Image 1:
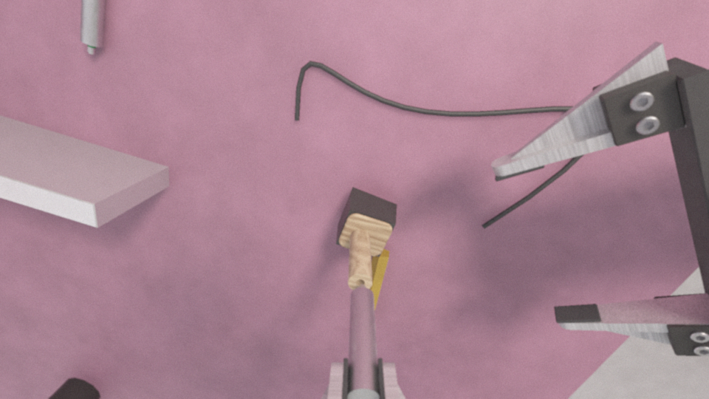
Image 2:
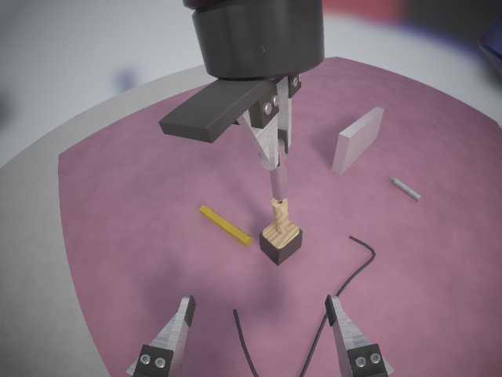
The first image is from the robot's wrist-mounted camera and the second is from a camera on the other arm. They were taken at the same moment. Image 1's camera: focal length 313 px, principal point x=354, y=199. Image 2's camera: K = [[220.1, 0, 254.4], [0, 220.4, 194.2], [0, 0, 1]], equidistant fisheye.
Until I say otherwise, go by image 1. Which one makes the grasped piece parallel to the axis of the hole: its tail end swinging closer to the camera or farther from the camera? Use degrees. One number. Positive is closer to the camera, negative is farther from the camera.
0

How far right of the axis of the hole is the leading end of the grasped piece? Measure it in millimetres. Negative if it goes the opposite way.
1.0

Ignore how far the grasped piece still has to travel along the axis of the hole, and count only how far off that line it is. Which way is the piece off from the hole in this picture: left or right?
right

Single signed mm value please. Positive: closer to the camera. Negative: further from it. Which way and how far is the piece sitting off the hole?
1.7

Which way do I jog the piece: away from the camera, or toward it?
away
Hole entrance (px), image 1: x=360, y=282
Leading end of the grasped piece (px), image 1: x=362, y=286
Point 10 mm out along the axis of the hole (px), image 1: x=360, y=297
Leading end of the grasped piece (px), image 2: x=280, y=199
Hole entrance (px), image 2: x=279, y=201
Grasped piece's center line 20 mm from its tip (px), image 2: x=279, y=182
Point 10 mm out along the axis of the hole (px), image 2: x=278, y=193
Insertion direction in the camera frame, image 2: [0.15, 0.64, 0.75]
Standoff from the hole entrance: 4.0 mm
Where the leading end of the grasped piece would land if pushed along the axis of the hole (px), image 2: x=281, y=203
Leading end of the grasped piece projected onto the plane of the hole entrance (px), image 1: x=362, y=280
